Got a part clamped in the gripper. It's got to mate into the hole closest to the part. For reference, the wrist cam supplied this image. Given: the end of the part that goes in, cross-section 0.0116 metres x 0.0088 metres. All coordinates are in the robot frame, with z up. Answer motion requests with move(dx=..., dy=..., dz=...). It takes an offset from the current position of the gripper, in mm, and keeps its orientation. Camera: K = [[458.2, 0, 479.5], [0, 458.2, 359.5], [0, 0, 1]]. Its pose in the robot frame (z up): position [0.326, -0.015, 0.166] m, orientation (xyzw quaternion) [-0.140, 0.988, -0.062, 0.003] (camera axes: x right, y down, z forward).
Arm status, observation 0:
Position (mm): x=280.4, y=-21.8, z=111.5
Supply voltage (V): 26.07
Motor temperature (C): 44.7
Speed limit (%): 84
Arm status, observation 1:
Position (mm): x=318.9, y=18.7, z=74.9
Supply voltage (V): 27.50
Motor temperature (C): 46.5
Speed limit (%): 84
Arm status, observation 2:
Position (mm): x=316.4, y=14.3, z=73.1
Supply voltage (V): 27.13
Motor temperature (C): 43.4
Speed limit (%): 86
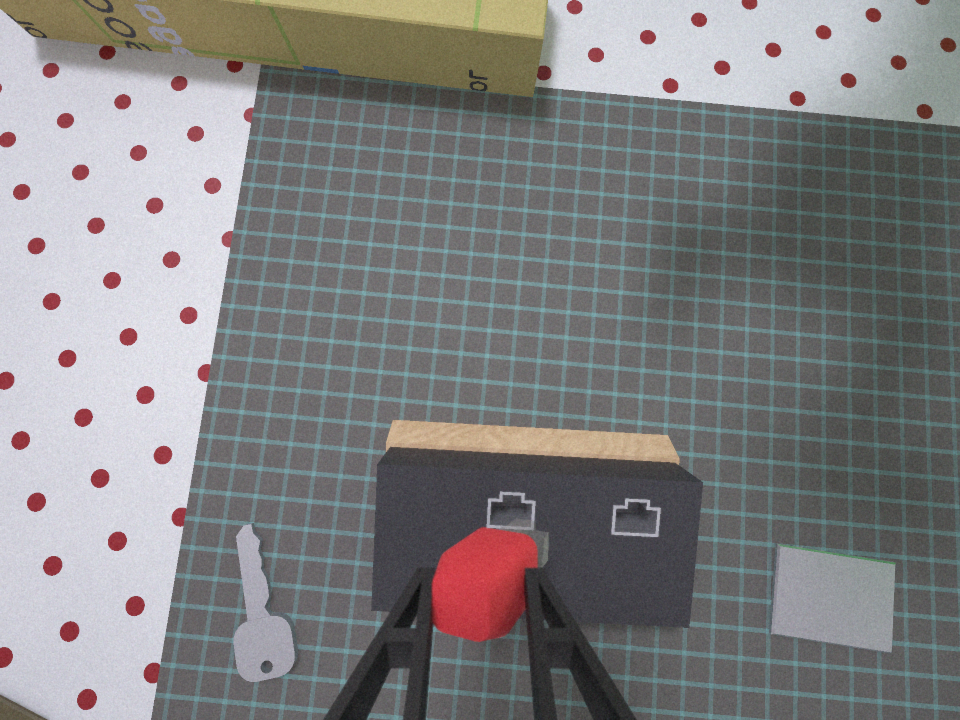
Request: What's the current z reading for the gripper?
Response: 73.1

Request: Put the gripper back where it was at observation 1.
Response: move(dx=2.5, dy=4.4, dz=1.8)

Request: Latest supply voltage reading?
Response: 27.13 V

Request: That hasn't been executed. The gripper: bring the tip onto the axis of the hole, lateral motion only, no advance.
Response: move(dx=1.4, dy=2.7, dz=-0.5)
